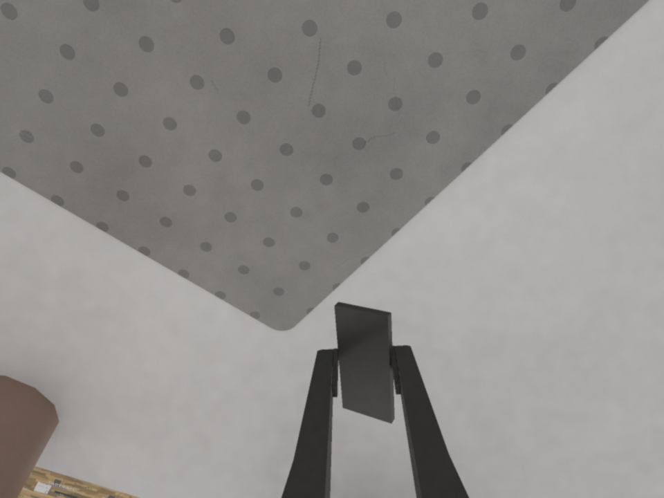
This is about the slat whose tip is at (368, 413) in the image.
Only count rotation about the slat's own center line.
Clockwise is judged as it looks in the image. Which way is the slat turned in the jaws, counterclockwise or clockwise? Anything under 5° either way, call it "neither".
Clockwise
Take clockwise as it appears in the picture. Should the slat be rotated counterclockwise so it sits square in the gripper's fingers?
Yes
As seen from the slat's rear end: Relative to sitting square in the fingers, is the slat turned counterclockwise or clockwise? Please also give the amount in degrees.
Clockwise, 28°
